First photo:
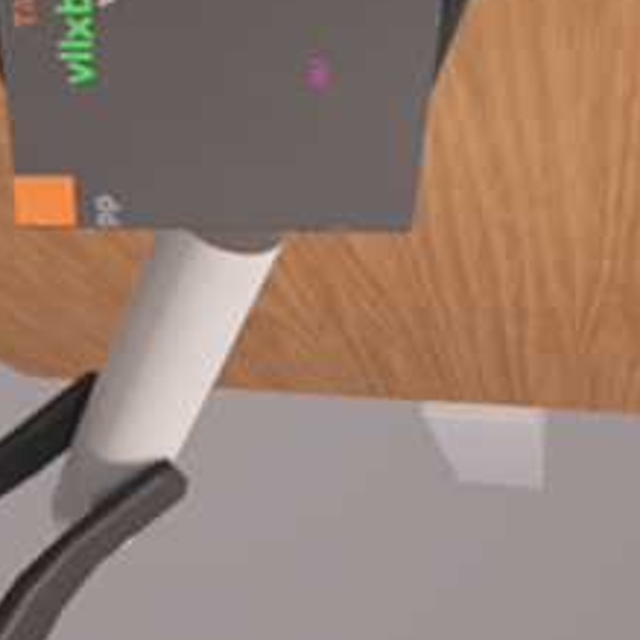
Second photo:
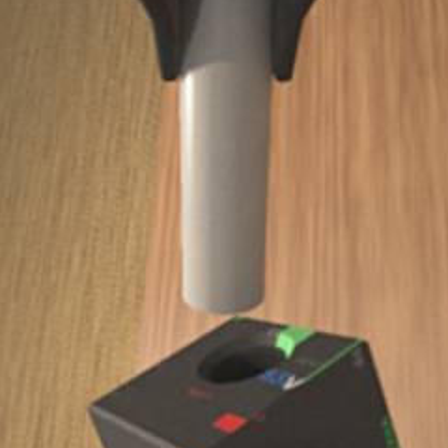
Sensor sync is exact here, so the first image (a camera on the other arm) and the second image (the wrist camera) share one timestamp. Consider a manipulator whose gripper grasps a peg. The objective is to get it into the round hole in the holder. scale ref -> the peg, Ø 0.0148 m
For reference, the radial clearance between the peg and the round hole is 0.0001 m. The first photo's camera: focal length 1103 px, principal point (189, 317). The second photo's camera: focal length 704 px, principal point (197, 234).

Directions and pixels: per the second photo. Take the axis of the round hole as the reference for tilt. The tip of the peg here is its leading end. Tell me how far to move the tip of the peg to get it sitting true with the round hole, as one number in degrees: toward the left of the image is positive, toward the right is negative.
-17.4°
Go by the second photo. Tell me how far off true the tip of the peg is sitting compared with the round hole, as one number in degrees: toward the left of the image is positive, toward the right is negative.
17.4°
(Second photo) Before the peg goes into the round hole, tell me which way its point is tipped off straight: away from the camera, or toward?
Away
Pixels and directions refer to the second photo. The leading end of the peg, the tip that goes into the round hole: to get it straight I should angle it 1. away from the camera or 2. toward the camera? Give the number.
2
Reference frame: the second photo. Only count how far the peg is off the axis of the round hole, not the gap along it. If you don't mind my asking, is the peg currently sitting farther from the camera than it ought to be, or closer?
farther
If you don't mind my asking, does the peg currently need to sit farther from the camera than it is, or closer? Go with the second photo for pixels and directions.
closer
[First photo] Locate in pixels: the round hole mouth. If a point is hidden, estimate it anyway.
(214, 126)
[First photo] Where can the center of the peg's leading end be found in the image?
(228, 213)
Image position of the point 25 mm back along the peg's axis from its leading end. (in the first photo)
(167, 350)
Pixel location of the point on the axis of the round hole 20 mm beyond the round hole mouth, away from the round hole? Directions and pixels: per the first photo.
(211, 276)
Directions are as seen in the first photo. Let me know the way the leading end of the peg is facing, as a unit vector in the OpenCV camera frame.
[0.31, -0.68, -0.66]
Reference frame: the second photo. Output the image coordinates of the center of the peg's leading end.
(223, 294)
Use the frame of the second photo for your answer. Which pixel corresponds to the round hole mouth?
(244, 357)
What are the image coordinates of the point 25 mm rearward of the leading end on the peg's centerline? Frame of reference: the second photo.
(225, 163)
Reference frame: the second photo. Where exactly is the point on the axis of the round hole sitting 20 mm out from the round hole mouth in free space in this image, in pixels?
(210, 257)
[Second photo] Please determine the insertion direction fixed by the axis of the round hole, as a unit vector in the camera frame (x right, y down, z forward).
[0.32, 0.92, 0.23]
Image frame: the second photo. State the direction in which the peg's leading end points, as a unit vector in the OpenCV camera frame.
[0.00, 0.92, 0.40]
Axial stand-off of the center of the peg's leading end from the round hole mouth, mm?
11.8 mm
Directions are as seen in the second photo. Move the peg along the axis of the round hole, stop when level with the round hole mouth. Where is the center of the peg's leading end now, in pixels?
(243, 352)
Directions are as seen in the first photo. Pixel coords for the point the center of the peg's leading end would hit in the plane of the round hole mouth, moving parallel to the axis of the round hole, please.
(230, 121)
